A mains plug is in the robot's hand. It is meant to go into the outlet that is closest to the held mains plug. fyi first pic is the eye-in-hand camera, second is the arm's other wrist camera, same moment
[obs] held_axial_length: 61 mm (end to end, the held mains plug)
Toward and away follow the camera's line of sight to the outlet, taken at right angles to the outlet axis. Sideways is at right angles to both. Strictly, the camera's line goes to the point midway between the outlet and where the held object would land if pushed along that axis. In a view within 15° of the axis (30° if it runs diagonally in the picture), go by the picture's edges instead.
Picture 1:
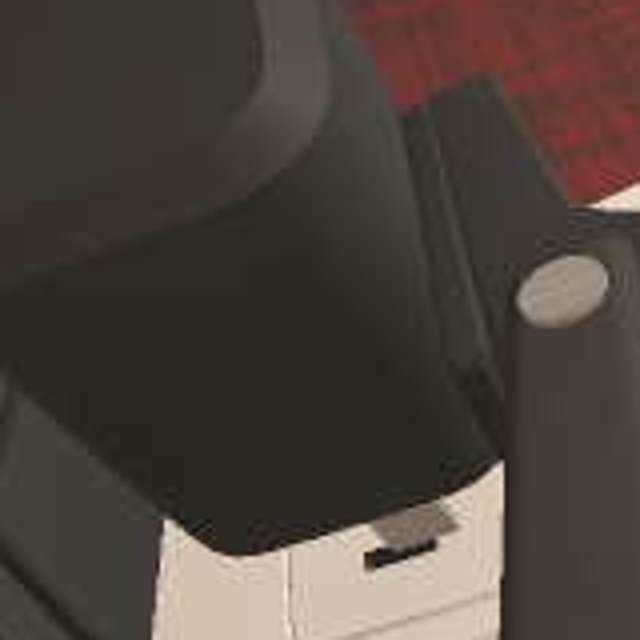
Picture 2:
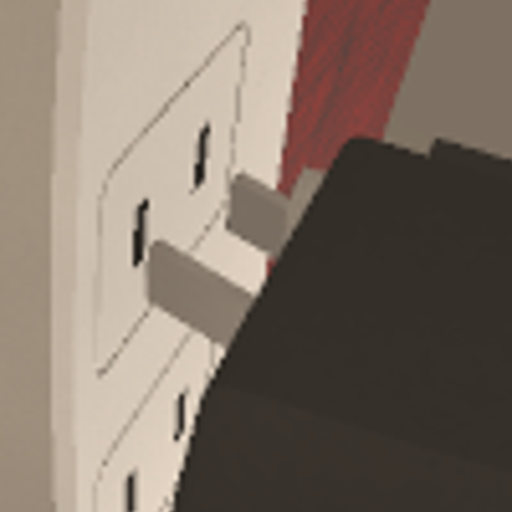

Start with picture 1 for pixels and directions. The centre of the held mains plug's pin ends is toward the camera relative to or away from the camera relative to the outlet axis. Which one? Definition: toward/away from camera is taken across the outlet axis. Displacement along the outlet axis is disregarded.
Toward

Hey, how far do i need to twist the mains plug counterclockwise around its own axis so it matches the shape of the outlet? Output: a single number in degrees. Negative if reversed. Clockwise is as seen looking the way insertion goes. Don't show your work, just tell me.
0

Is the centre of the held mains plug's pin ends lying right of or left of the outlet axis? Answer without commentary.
Right

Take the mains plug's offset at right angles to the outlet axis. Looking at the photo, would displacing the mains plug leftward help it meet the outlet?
Yes

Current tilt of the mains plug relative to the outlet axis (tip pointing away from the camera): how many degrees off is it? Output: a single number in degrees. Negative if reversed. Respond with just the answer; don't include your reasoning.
11

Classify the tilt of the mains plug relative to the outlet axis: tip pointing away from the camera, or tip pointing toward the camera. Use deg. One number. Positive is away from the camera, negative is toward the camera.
11
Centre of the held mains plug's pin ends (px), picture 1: (414, 478)
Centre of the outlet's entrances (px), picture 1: (393, 500)
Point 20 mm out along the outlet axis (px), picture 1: (304, 376)
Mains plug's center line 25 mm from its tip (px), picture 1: (311, 352)
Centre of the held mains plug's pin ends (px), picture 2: (191, 232)
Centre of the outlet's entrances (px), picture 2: (171, 194)
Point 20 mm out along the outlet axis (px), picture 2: (374, 273)
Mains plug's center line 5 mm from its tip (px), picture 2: (234, 258)
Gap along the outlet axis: 2 mm
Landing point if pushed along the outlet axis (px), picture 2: (168, 222)
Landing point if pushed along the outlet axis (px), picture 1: (424, 492)
